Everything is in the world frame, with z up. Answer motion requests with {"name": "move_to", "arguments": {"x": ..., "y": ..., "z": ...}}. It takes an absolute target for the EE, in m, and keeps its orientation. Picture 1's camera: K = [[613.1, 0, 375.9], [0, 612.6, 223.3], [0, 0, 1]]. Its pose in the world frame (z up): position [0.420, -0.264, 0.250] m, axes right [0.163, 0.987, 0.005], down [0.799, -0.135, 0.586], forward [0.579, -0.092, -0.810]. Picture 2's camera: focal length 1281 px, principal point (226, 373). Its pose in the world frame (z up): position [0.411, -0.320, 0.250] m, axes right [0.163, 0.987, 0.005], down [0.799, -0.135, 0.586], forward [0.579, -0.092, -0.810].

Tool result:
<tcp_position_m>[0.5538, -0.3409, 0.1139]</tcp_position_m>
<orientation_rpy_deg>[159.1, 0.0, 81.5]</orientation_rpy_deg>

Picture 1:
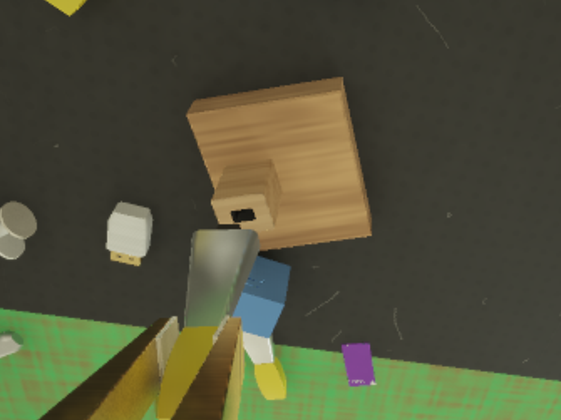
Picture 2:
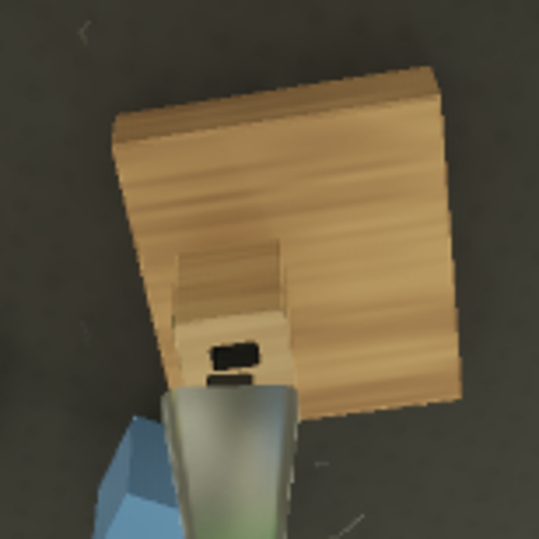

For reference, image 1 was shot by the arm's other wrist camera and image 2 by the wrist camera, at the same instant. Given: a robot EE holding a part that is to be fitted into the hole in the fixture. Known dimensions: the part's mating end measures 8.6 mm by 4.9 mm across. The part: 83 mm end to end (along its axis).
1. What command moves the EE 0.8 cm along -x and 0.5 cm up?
{"name": "move_to", "arguments": {"x": 0.5458, "y": -0.3409, "z": 0.1189}}
